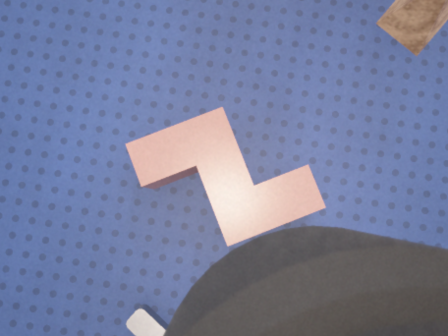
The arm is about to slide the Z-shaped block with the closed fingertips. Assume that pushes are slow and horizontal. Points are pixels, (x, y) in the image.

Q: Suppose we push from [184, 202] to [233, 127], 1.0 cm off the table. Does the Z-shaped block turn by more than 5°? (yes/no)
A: yes
